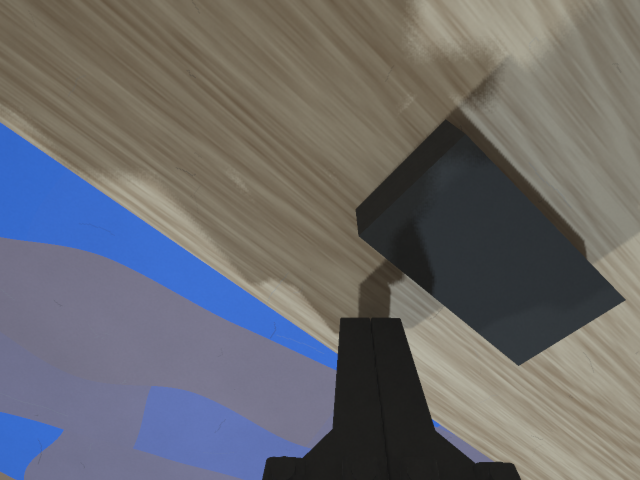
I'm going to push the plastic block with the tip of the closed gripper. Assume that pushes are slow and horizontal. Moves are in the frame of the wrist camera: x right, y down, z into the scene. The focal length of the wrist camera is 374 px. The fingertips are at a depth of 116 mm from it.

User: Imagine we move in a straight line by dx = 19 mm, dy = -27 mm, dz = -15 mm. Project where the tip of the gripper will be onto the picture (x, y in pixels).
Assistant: (446, 256)

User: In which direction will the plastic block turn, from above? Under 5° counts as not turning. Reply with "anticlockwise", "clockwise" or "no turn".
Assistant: clockwise
